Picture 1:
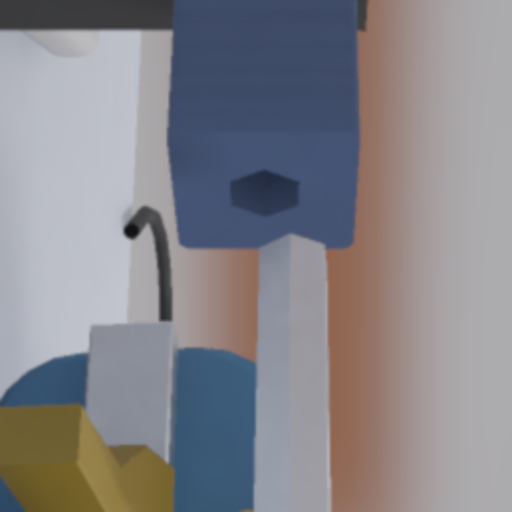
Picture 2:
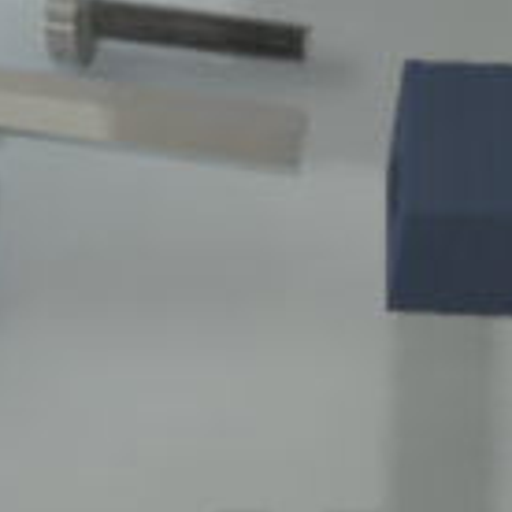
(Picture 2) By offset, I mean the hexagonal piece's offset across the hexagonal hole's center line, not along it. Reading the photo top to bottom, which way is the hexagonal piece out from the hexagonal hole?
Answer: Toward the top
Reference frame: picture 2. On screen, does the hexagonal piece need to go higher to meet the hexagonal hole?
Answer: No
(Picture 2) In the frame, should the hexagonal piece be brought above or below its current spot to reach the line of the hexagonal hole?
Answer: Below
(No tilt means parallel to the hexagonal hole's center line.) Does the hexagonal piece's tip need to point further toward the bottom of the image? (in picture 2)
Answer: No
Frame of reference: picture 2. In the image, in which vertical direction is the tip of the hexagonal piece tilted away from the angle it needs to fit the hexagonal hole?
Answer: Down
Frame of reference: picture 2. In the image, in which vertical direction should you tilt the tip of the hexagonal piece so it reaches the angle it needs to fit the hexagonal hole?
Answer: Up
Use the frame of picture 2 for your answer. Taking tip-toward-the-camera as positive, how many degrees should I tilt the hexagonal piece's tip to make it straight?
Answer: -5 degrees
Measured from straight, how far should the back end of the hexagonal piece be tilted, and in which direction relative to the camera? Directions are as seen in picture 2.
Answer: 5°, toward the camera
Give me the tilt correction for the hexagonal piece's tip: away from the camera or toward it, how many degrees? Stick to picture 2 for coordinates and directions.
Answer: Away from the camera, 5°
